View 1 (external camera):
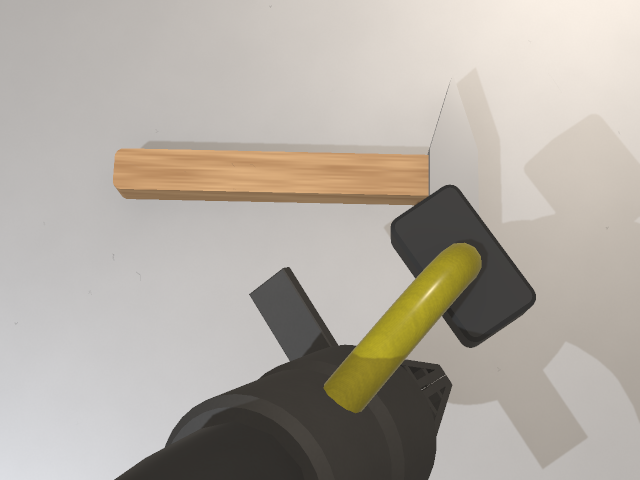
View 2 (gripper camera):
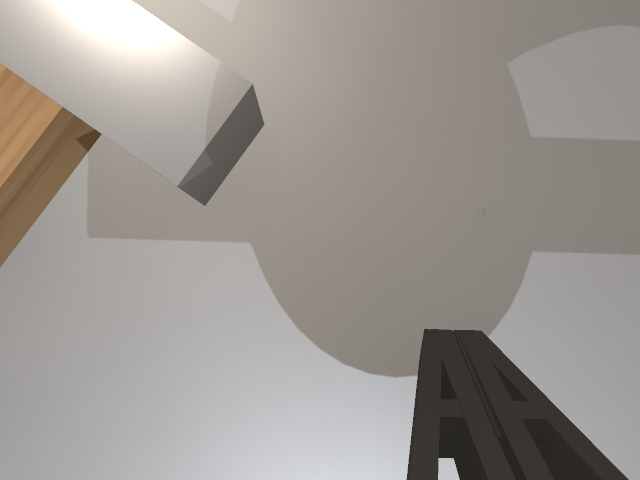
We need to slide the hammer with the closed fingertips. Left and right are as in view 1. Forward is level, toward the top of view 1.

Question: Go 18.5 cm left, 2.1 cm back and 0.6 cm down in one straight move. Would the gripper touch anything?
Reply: No.
